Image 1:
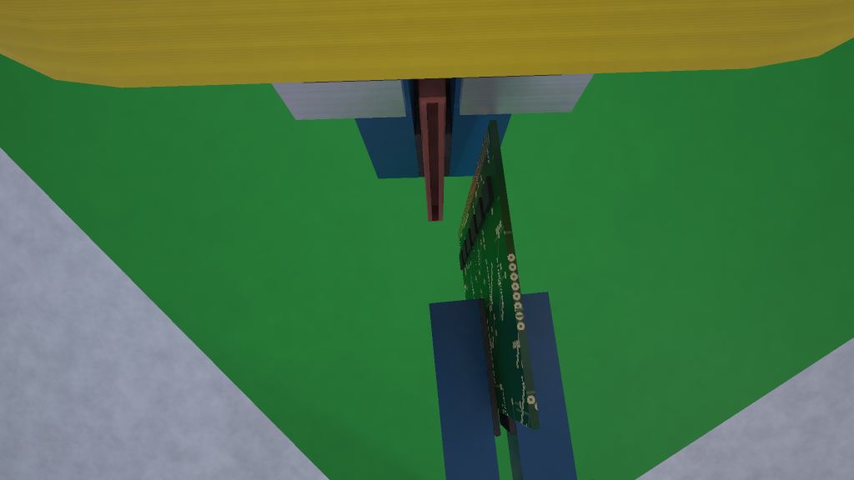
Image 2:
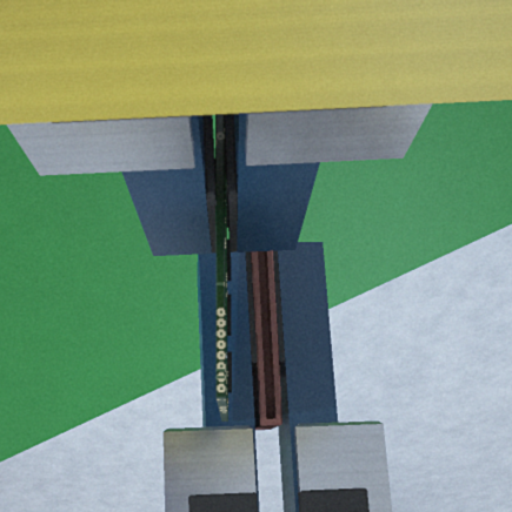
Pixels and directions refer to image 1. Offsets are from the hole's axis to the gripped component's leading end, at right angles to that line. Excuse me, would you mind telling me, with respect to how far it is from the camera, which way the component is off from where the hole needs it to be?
Too near the camera
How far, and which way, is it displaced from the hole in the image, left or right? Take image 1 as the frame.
10.9 mm right
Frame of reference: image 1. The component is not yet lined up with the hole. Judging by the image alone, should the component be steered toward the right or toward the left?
Toward the left
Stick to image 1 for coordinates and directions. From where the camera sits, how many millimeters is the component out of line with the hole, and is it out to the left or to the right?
10.9 mm, to the right
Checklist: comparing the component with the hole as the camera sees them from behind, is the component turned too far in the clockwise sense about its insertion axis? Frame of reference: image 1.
Yes
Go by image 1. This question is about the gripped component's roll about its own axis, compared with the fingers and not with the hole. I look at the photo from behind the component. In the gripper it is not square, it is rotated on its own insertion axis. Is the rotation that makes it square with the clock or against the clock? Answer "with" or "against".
against
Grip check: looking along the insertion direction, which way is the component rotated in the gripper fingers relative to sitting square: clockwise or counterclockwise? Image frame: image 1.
Clockwise
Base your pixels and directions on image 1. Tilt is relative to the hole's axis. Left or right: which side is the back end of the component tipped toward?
Right
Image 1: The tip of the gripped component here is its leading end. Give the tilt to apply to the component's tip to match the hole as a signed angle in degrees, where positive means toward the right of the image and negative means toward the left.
+4.3°
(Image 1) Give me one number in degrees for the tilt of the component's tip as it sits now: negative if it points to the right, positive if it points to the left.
+4.3°
